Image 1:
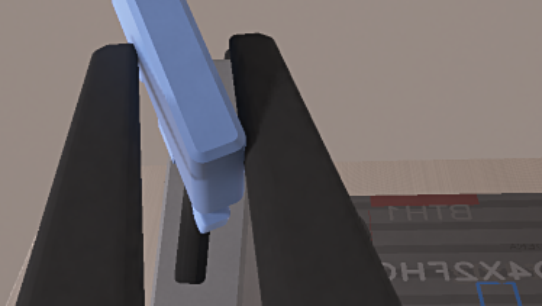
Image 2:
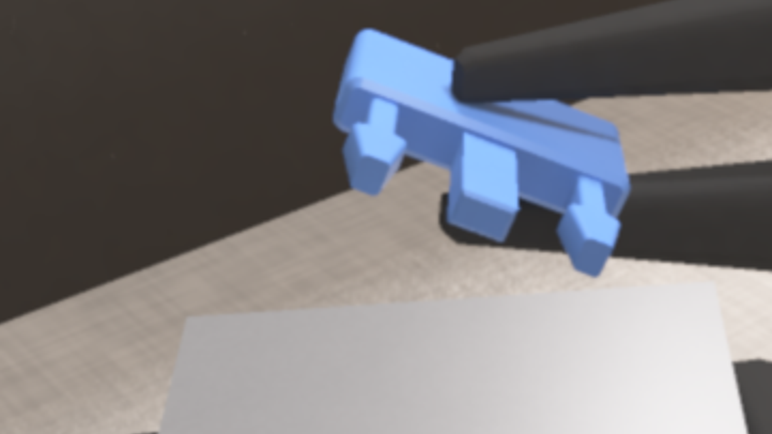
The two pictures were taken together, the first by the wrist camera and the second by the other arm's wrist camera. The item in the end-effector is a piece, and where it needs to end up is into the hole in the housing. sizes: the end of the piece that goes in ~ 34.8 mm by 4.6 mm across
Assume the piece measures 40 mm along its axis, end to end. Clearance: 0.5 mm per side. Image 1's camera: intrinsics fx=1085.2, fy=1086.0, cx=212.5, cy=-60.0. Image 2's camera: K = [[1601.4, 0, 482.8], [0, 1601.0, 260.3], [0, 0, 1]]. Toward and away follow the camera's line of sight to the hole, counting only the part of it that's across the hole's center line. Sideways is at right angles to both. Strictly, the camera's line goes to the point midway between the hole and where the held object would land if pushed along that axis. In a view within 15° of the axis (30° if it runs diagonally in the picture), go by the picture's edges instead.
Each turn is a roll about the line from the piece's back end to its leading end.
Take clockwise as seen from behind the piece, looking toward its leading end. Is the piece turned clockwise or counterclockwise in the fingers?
Counterclockwise
